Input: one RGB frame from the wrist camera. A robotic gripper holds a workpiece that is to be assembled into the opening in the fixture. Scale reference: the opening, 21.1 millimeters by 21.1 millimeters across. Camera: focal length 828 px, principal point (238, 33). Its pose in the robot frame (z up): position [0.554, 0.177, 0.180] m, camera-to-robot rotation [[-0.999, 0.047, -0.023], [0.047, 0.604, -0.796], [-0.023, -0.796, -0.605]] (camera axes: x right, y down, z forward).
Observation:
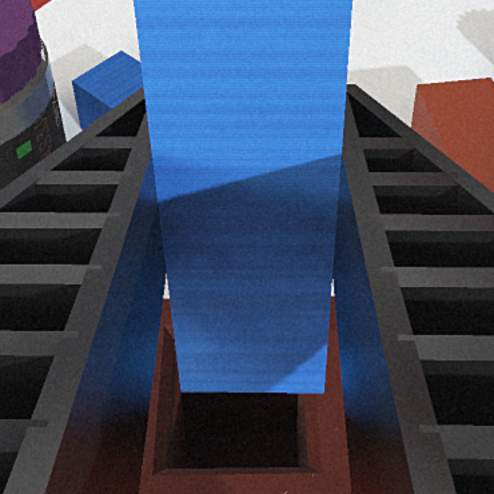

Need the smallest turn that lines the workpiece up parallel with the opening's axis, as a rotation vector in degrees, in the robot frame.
[0, 0, 0]

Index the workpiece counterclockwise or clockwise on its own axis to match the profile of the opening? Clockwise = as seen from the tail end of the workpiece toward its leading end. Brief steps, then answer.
Across its leading end, its midline runs from (191, 331) to (314, 332)
Matched to the opening, that would run from (191, 332) to (314, 330)
So it's rolled about 2° clockwise
Answer: counterclockwise

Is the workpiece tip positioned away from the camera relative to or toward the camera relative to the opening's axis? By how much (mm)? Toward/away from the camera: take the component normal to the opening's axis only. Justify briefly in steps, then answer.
Leading end at (253, 331), opening at (236, 393)
Gap along the axis ≈ 13.5 mm
Pushed straight in, it lands at (254, 381)
Its miss has a component of 11.6 px away from the camera
Scale that way ≈ 6.04 px/mm
Offset = 11.6 / 6.04 = 1.9 mm
Answer: away, 1.9 mm

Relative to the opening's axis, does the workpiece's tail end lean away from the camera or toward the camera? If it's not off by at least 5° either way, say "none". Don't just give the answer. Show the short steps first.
If it were straight, the workpiece would be seen about 33° from end-on
It's seen about 33° from end-on
Its tail end leans 33 - 33 = 0°
Answer: none

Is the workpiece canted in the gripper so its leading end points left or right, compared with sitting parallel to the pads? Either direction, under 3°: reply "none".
none

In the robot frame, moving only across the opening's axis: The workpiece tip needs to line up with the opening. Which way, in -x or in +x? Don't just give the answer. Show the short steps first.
Move right ≈ -2.8 mm, along [-1.00, 0.02, 0.00]
Move away from the camera ≈ -1.9 mm, along [-0.02, -1.00, 0.00]
x: -2.8 × -1.0 + -1.9 × -0.02 = 2.8 mm
Answer: +x

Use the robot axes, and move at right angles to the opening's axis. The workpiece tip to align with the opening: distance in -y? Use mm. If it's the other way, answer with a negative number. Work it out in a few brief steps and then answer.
Move right ≈ -2.8 mm, along [-1.00, 0.02, 0.00]
Move away from the camera ≈ -1.9 mm, along [-0.02, -1.00, 0.00]
y: -2.8 × 0.02 + -1.9 × -1.0 = 1.8 mm
Answer: -1.8

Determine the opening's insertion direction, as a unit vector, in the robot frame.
[0.00, 0.00, -1.00]
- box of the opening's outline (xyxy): [164, 332, 309, 463]
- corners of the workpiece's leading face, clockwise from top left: (195, 279), (311, 280), (317, 390), (187, 389)
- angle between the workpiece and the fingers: 77°
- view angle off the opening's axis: 29°
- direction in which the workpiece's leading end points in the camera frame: [0.02, 0.80, 0.60]
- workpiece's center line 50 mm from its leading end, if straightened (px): (247, 71)
